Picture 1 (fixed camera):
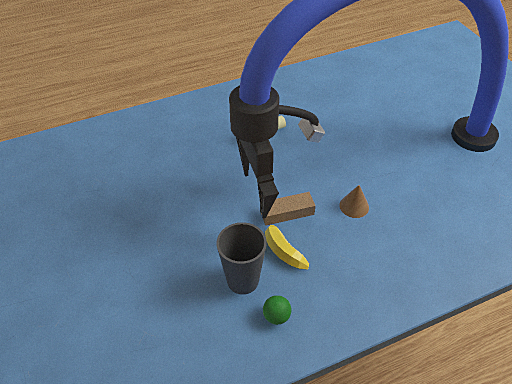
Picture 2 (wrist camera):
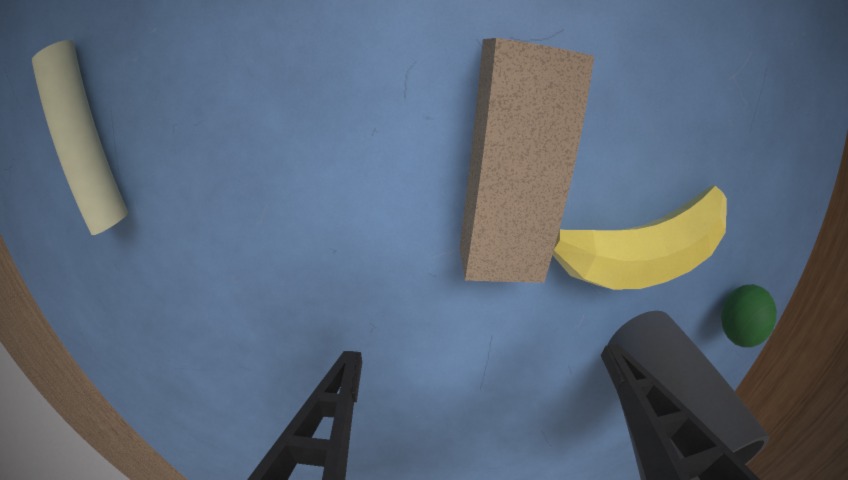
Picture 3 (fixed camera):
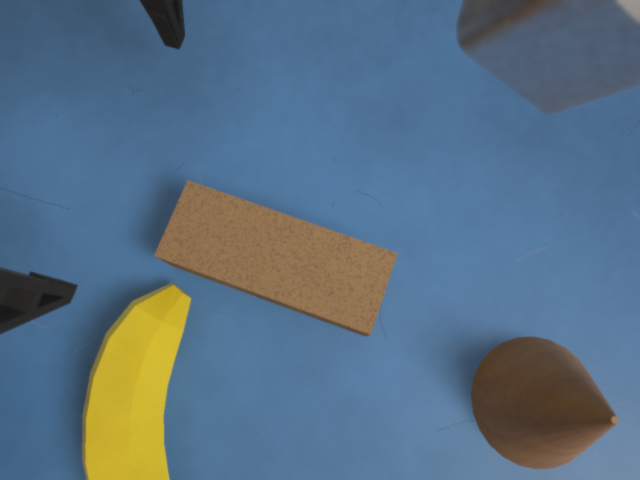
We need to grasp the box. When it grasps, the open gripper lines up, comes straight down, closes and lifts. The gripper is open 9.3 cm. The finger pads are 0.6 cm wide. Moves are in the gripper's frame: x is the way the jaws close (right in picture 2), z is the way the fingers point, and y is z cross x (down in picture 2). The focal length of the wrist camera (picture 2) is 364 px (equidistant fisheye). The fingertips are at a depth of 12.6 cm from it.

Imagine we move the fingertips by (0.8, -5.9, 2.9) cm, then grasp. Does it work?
No

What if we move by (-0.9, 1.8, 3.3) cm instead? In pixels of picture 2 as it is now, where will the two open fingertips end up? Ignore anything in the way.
(354, 328) and (550, 328)

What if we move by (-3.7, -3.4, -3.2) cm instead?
(200, 348) and (563, 360)

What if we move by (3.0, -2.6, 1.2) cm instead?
(447, 281) and (669, 277)

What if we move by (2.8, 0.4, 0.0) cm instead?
(439, 365) and (653, 350)
